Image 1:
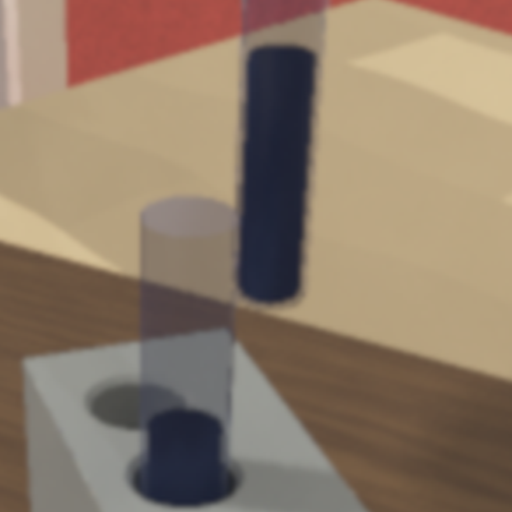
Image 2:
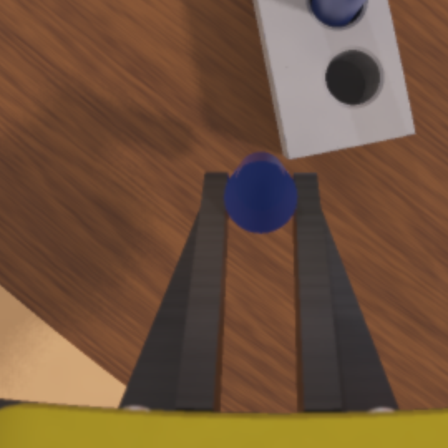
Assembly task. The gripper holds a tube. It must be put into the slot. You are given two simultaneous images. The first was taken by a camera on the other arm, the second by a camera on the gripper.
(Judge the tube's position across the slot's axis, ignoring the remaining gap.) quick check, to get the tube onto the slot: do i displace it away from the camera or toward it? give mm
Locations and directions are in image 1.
toward the camera, 32.4 mm
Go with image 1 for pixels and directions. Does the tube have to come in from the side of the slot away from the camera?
Yes
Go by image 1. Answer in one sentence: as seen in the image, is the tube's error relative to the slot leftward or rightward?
Its error is rightward.
